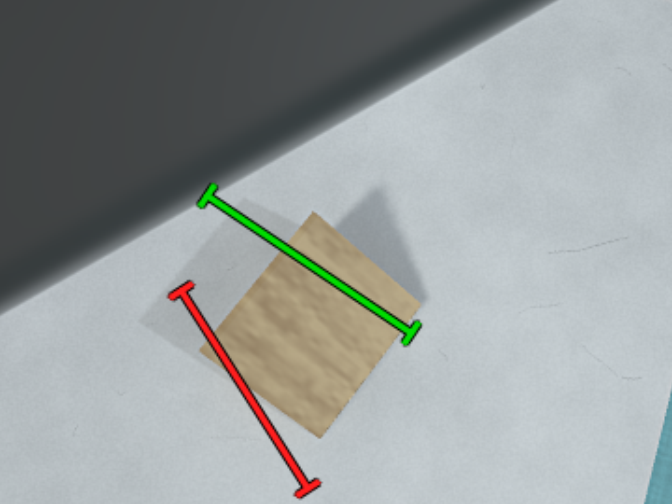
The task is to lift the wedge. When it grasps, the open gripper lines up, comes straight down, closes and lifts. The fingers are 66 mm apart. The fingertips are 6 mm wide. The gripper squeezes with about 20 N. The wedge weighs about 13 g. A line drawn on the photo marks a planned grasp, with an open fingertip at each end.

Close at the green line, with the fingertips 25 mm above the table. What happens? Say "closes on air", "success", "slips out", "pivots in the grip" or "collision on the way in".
closes on air
